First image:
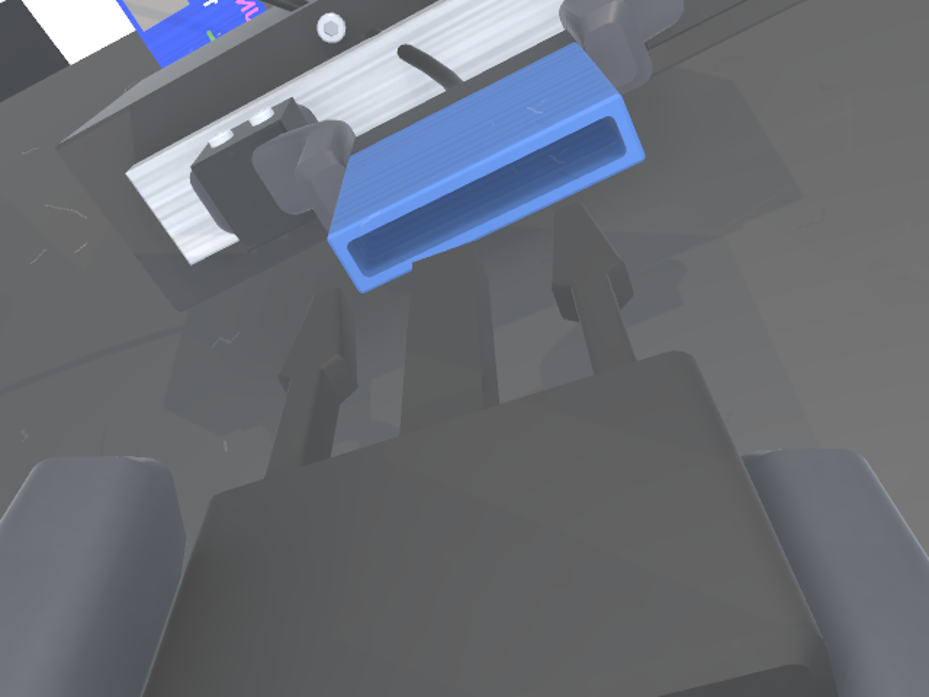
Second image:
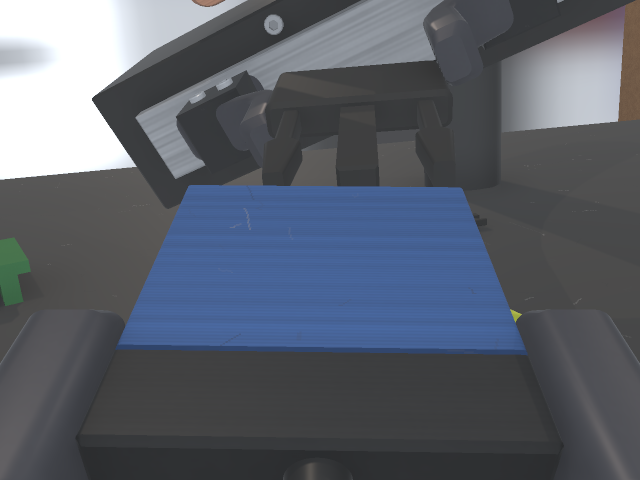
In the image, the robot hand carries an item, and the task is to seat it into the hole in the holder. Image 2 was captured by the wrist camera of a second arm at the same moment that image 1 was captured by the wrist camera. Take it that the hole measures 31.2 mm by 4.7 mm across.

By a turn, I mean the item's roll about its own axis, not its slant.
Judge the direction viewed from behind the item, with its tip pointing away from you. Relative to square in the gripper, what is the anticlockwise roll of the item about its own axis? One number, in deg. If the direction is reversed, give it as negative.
21
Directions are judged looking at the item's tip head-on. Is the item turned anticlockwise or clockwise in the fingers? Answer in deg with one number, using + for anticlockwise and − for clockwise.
-21
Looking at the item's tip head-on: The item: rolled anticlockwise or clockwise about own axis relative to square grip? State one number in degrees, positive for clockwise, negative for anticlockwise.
21
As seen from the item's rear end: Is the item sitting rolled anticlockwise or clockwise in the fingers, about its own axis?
anticlockwise
